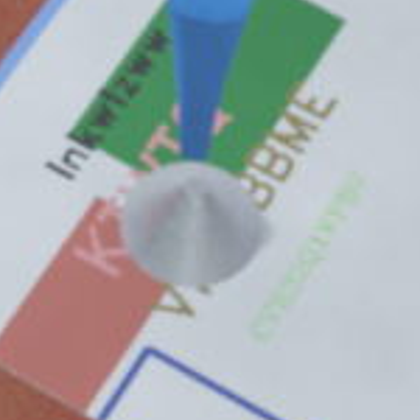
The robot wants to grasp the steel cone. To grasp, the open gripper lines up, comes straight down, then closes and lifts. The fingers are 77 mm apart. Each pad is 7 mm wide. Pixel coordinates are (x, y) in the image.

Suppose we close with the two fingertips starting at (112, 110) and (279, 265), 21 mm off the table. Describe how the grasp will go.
It slips out of the fingers as they lift.
